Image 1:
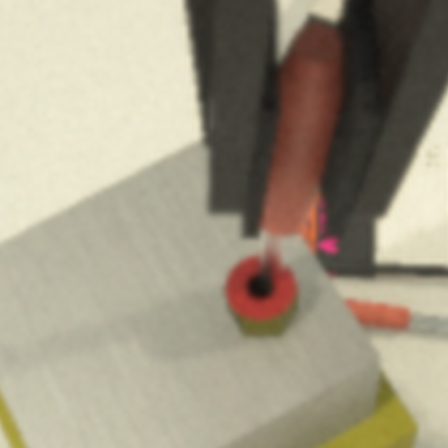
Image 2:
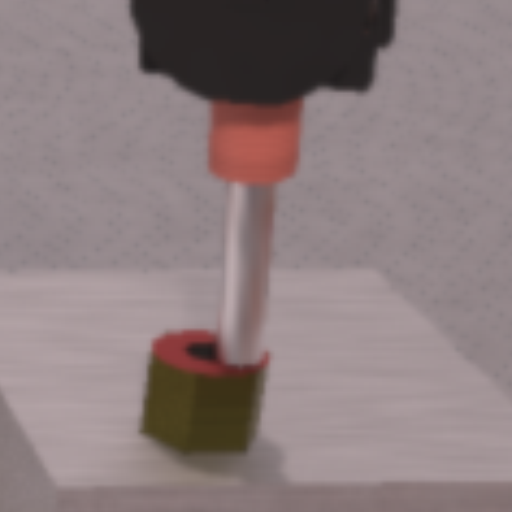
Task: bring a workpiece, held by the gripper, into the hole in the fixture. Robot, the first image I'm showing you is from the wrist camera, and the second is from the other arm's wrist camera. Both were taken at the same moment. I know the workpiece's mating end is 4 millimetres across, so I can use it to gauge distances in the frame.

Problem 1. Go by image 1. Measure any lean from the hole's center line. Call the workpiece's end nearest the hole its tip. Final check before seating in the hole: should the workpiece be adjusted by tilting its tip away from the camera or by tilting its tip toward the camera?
It should be adjusted by tilting its tip 4° toward the camera.
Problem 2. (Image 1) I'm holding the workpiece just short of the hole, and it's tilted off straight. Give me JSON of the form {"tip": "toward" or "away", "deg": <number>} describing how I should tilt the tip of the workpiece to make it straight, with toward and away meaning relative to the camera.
{"tip": "toward", "deg": 4}
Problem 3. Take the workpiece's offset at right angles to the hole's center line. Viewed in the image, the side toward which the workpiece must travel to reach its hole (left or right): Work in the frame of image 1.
Left
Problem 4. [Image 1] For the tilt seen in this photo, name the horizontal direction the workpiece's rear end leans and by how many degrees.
Right, 7°
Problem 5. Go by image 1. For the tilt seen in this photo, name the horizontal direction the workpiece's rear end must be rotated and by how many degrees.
Left, 7°
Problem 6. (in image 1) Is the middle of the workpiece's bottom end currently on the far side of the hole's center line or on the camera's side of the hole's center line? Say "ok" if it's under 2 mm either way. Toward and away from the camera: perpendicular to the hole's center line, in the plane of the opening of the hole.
Far side
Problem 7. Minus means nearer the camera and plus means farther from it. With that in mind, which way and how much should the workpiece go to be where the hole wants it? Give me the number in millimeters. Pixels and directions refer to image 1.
-2.5 mm
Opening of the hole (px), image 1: (260, 286)
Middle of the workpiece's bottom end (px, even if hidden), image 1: (271, 268)
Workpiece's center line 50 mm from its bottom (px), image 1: (311, 69)
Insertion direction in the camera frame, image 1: [0.10, 0.43, 0.90]
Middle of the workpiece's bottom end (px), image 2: (238, 360)
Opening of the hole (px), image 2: (210, 352)
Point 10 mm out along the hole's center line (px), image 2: (226, 243)
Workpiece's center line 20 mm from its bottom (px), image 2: (254, 143)
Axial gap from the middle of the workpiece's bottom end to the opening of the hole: 0.3 mm
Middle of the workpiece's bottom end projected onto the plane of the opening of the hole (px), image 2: (237, 364)
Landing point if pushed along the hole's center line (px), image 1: (271, 269)
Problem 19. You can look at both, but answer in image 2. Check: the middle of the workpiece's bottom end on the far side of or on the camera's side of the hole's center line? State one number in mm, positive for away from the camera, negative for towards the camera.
-1.9
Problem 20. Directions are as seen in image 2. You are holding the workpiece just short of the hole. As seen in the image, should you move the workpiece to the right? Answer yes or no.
No
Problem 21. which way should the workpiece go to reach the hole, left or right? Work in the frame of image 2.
left
